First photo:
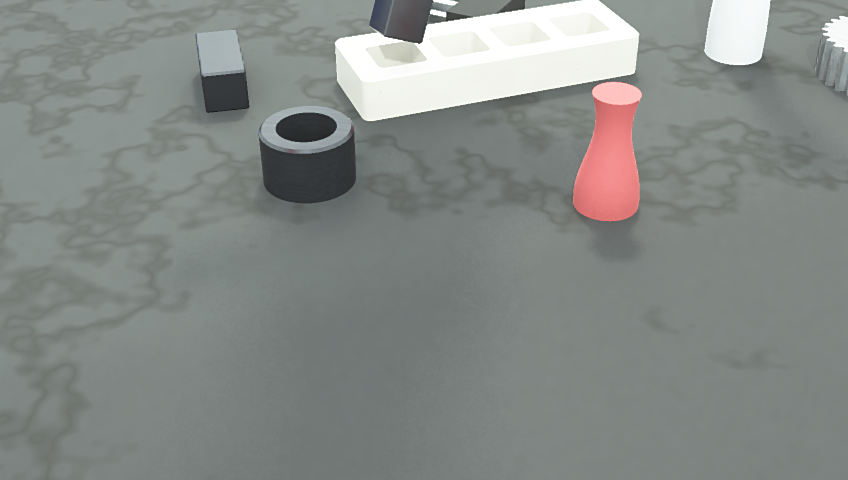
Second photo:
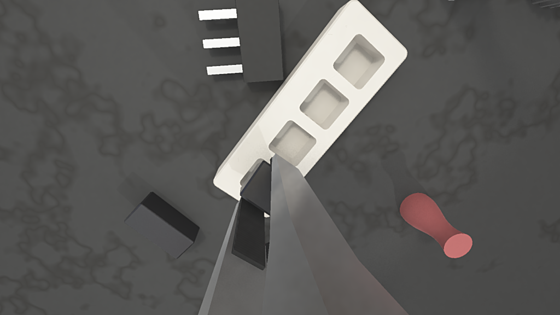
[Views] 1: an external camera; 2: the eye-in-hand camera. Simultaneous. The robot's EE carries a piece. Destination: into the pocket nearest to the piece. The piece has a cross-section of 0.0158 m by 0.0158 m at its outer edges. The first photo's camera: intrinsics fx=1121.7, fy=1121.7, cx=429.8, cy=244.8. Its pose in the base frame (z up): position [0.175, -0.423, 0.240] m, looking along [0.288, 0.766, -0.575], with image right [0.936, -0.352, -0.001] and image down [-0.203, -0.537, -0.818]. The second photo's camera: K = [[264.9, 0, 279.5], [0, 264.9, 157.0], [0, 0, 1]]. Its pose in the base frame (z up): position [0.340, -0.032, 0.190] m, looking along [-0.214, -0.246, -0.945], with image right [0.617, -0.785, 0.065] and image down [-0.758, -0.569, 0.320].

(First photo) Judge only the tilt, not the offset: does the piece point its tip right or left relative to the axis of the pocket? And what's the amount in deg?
left, 15.5°
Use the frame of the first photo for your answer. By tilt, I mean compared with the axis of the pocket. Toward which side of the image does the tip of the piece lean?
Left
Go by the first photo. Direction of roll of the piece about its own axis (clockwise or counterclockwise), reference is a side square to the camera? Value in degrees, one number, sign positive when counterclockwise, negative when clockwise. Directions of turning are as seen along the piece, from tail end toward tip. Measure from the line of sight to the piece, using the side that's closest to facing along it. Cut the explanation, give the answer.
+24.5
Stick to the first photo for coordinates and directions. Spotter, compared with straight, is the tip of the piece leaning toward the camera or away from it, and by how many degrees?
Toward the camera, 15.9°
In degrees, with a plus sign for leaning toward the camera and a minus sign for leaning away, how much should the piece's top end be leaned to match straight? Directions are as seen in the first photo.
+15.9°
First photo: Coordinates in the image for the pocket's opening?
x=396, y=54
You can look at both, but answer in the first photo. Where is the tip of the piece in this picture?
x=395, y=35
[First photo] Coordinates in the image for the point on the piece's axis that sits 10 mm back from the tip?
x=401, y=8
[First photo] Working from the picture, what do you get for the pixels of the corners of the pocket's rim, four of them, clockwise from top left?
x=363, y=47, x=411, y=39, x=429, y=60, x=379, y=68
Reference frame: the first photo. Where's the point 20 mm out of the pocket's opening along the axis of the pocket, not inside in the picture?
x=395, y=2
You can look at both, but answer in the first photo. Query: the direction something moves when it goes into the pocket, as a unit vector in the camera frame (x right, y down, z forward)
[0.00, 0.82, 0.57]
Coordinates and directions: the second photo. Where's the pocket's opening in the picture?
x=263, y=180
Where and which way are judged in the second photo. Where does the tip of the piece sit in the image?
x=261, y=184
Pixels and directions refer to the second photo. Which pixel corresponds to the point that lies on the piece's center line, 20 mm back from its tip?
x=265, y=186
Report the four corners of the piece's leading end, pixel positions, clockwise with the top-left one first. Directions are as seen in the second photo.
x=258, y=164, x=281, y=180, x=265, y=204, x=242, y=188
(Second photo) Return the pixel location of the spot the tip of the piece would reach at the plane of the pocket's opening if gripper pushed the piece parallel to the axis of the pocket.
x=261, y=179
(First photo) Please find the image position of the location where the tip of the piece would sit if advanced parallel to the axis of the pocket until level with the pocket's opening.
x=395, y=53
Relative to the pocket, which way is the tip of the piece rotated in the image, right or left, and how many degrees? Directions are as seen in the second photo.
Left, 4.3 degrees
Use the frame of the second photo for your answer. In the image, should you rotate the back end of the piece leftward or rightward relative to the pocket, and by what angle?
Leftward, 4.3°
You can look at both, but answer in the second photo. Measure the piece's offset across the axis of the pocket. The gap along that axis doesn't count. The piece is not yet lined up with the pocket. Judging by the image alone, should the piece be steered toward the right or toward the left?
Toward the right
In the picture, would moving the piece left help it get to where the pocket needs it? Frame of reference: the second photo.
No
